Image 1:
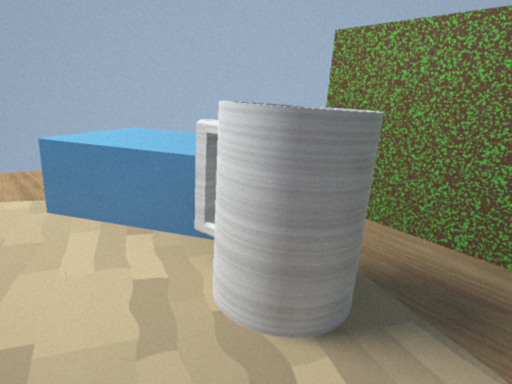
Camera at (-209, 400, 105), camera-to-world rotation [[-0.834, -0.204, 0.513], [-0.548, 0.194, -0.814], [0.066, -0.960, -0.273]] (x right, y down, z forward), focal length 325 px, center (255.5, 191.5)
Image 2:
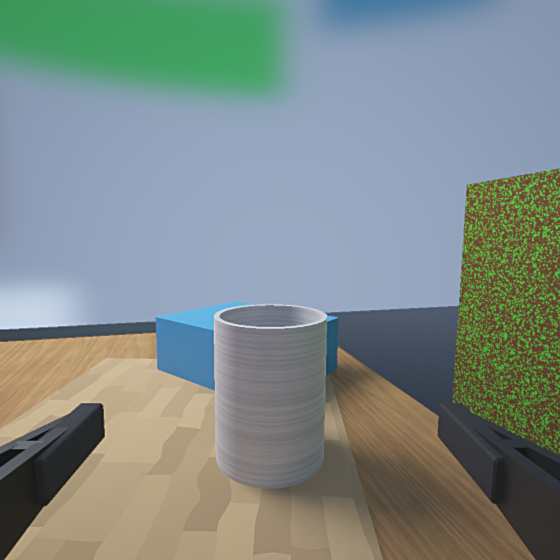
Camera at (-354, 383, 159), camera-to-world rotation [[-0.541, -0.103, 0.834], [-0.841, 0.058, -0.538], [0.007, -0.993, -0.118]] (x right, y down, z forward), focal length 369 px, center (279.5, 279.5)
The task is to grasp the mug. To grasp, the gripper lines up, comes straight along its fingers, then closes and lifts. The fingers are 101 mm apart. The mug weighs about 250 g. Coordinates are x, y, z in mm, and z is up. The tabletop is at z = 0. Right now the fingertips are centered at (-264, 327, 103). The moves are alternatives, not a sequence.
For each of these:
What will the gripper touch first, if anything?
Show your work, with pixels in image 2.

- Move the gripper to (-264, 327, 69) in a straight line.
Path of the gripper's tip: (272, 420) to (272, 523)
Height above the table: 103 mm to 69 mm
Nothing is in the way.
Answer: Nothing

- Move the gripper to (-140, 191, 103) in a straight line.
Path of the gripper's tip: (272, 420) to (337, 308)
Height above the table: 103 mm to 103 mm
After 119 mm, a finger hits the mug at (242, 326).
Answer: The mug

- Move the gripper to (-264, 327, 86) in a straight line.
Path of the gripper's tip: (272, 420) to (272, 472)
Height above the table: 103 mm to 86 mm
Nothing is in the way.
Answer: Nothing

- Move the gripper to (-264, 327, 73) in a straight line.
Path of the gripper's tip: (272, 420) to (272, 510)
Height above the table: 103 mm to 73 mm
Nothing is in the way.
Answer: Nothing
